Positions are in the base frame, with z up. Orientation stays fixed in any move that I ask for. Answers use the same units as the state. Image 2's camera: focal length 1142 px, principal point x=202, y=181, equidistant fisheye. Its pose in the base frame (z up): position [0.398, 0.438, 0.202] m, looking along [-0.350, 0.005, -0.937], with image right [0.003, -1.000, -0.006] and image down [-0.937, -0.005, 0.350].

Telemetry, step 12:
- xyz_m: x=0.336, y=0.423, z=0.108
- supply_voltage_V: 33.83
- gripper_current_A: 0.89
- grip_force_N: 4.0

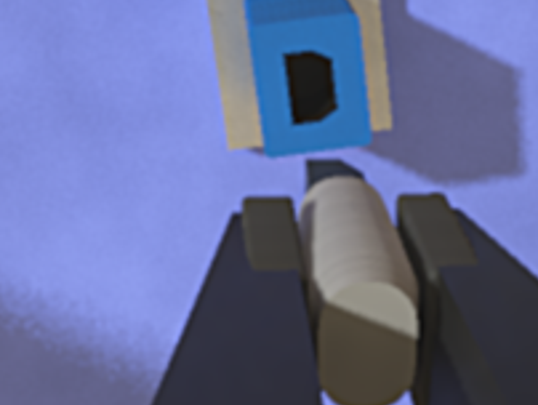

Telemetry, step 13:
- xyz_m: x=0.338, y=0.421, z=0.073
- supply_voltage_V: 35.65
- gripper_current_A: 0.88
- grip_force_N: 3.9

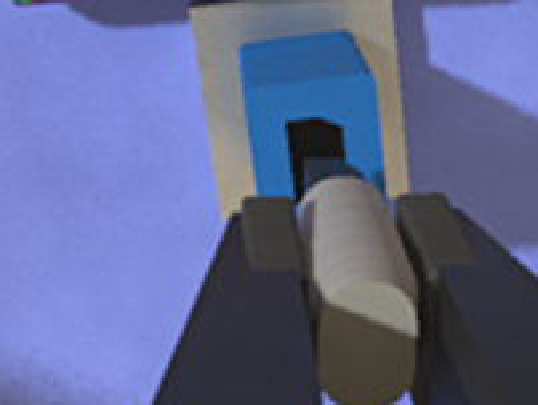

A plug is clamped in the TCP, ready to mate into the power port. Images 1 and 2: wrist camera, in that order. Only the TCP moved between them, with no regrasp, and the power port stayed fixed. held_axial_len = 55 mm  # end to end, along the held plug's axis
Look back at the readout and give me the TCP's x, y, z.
x=0.338, y=0.421, z=0.073

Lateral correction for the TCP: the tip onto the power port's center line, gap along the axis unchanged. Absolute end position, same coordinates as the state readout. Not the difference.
x=0.341, y=0.423, z=0.073

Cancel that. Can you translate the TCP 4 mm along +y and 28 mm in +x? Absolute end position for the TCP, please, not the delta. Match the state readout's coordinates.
x=0.366, y=0.425, z=0.073

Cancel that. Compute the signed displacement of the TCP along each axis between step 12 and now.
x=0.002, y=-0.002, z=-0.035
